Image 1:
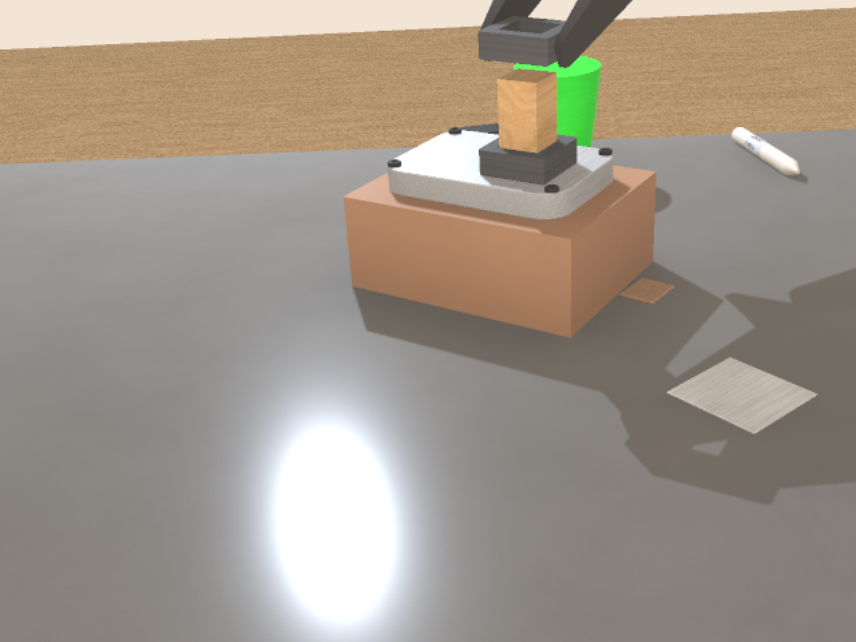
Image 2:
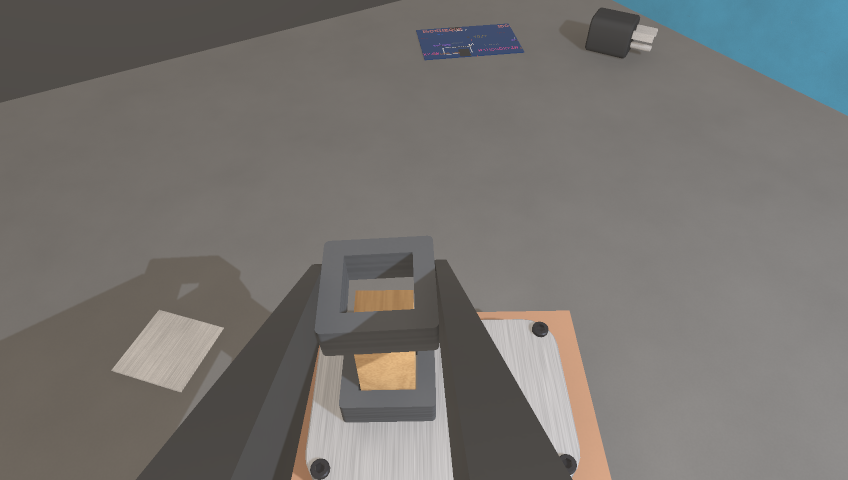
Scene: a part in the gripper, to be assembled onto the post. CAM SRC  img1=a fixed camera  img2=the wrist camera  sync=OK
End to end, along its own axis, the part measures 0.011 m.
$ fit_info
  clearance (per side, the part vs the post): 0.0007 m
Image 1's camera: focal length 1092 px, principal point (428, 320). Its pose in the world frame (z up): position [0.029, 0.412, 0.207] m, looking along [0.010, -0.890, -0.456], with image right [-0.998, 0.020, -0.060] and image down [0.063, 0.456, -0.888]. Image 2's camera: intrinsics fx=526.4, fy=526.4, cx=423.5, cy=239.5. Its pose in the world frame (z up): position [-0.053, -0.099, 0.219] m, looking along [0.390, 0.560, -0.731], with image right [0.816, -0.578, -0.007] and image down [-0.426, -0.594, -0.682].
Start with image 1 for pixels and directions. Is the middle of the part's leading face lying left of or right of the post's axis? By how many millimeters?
1.2 mm right
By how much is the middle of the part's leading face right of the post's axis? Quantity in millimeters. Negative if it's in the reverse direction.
1.2
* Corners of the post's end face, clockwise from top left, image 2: (355, 290), (413, 289), (413, 339), (351, 340)
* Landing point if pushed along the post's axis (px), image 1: (529, 73)
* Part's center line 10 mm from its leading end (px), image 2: (378, 283)
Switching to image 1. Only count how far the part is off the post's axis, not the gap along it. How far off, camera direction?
2.2 mm too far from the camera.
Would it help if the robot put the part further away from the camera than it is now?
No
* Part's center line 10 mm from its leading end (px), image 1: (529, 29)
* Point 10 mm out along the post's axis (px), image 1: (526, 50)
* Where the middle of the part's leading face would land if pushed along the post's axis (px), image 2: (383, 321)
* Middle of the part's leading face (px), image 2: (381, 305)
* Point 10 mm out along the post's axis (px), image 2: (381, 293)
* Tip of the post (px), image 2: (383, 314)
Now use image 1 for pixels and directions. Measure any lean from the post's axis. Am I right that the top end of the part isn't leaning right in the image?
No
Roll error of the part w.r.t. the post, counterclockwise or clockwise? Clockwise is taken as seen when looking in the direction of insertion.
Counterclockwise
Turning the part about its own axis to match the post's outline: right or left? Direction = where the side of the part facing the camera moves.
Left
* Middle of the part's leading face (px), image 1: (529, 54)
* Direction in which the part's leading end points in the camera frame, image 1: [0.03, 0.89, 0.46]
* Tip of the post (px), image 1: (527, 75)
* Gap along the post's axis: 7.8 mm
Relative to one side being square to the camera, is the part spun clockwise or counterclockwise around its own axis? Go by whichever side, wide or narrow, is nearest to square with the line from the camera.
Clockwise
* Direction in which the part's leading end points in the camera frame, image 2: [0.03, 0.67, 0.74]
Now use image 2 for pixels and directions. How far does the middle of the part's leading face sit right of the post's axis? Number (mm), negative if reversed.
-0.3
